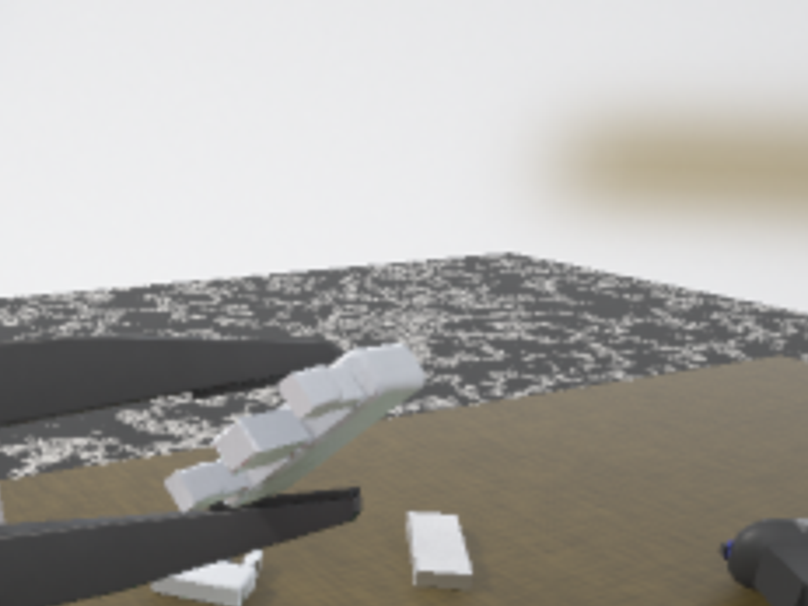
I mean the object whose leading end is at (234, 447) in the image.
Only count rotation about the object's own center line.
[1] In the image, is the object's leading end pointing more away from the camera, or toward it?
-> Toward
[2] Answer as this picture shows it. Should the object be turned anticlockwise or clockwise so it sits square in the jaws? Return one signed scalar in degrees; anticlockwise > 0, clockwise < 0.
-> -28
